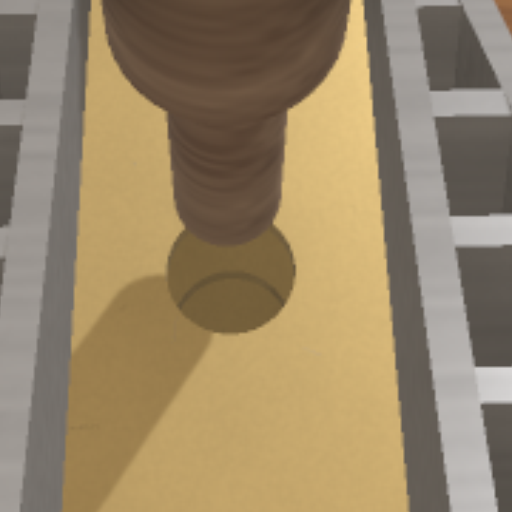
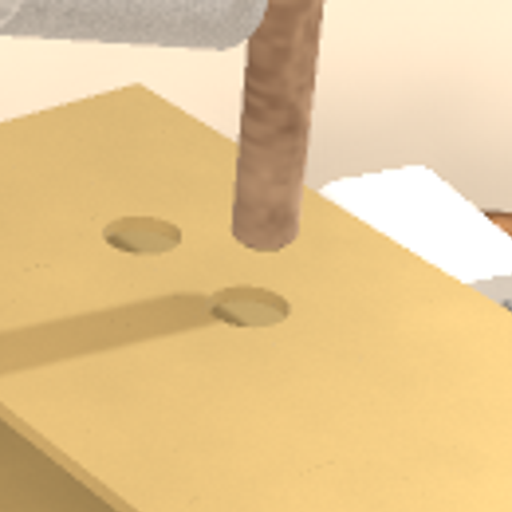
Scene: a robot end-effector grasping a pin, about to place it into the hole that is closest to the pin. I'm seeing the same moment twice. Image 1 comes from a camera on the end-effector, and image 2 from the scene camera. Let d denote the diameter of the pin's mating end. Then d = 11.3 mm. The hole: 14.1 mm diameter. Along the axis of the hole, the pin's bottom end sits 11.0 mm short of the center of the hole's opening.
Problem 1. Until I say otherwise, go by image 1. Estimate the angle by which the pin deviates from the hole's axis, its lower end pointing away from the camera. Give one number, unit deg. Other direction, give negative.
+3
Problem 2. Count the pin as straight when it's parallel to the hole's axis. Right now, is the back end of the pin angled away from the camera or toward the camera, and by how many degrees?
Toward the camera, 3 degrees
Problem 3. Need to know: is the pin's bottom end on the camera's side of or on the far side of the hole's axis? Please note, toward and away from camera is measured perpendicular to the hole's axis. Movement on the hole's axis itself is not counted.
far side
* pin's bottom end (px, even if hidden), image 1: (227, 197)
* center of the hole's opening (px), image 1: (230, 270)
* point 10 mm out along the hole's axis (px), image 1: (230, 238)
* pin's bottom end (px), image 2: (264, 236)
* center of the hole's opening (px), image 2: (248, 306)
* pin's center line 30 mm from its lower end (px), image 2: (281, 65)
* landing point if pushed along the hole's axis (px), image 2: (257, 295)
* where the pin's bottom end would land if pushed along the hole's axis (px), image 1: (228, 233)
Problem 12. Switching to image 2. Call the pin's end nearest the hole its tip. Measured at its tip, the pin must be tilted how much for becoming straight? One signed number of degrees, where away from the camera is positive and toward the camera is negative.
-3°
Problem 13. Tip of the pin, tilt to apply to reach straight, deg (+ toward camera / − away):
3°
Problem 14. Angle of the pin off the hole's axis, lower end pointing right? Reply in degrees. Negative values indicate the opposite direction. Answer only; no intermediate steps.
+1
